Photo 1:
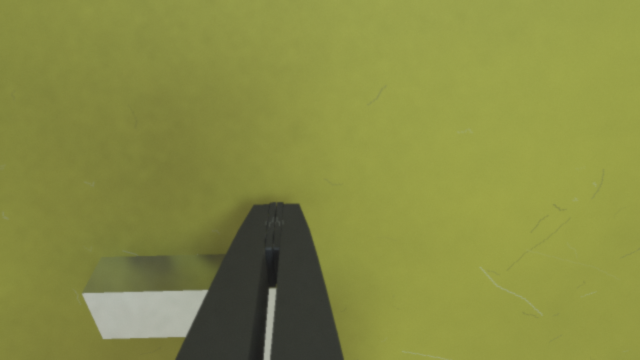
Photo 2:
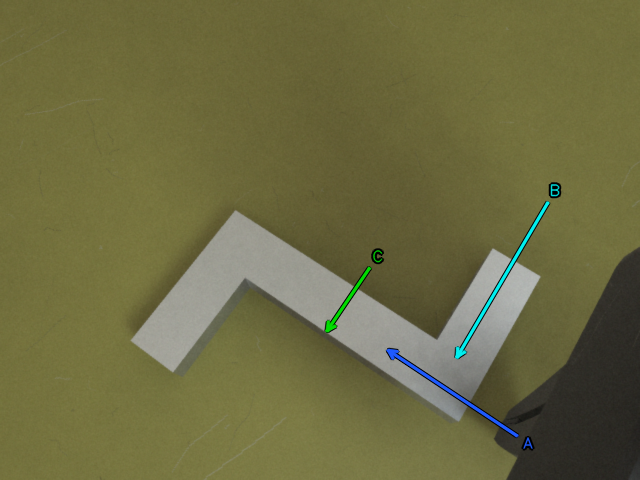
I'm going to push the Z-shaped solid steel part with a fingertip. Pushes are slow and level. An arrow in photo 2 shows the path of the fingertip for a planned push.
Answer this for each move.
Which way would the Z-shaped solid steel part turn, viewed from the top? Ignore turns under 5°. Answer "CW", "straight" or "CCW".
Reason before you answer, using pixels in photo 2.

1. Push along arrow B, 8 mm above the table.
Center of mass: (338, 312)
Path: (547, 202) to (457, 356)
Looking along the push, its line passes 64 mm left of the center of mass.
Pushing on the left turns it clockwise.
Answer: CW
